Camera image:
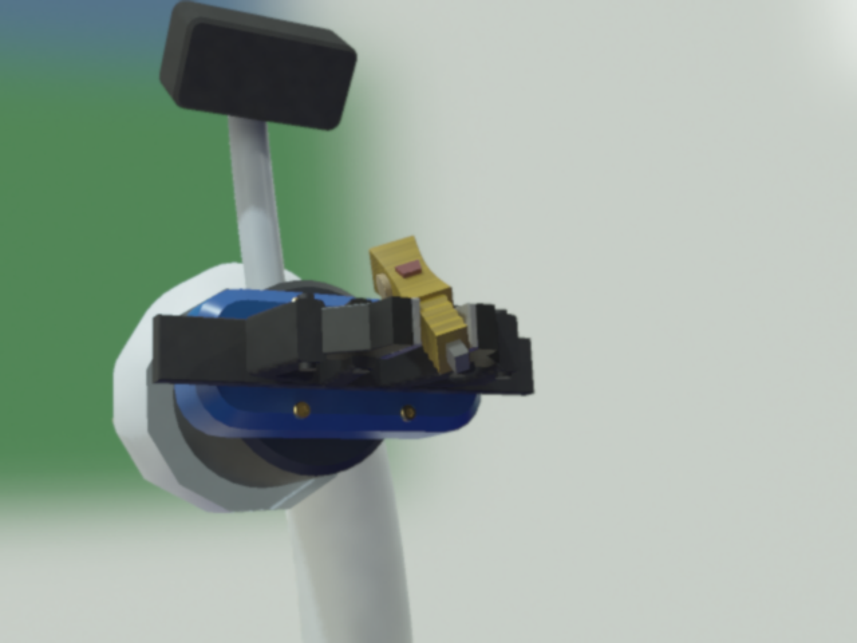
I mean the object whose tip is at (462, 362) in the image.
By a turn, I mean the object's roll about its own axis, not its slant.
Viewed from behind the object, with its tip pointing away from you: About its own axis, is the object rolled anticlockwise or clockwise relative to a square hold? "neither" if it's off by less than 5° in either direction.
clockwise
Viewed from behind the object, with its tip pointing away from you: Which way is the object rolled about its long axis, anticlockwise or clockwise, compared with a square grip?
clockwise
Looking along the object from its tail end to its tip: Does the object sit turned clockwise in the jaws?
yes
